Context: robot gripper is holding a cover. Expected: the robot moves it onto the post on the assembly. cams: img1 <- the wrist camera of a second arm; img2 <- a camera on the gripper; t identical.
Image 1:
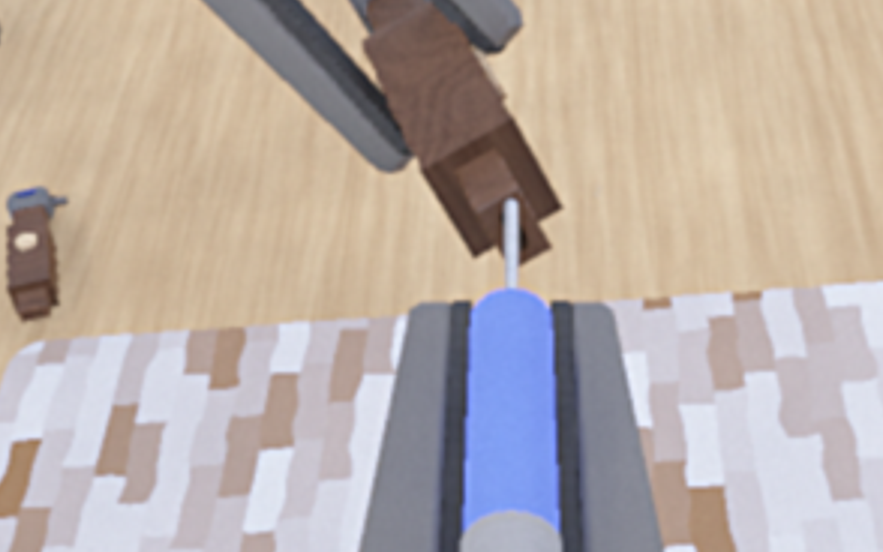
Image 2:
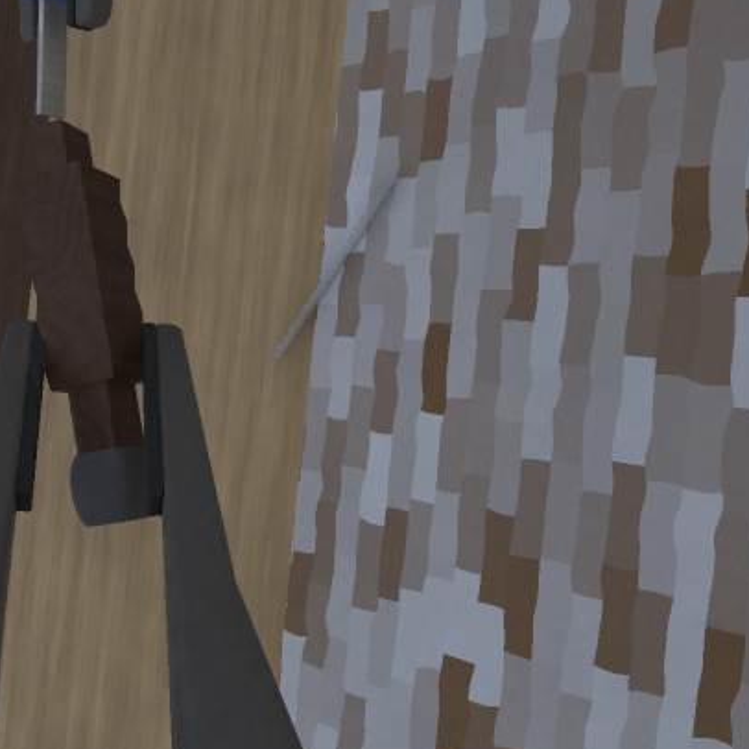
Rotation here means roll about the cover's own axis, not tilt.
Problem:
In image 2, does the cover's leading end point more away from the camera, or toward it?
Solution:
away

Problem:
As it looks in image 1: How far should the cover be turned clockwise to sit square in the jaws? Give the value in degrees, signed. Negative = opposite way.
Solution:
-29

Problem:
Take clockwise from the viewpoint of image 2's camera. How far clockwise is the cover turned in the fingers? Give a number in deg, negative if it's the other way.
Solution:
-29
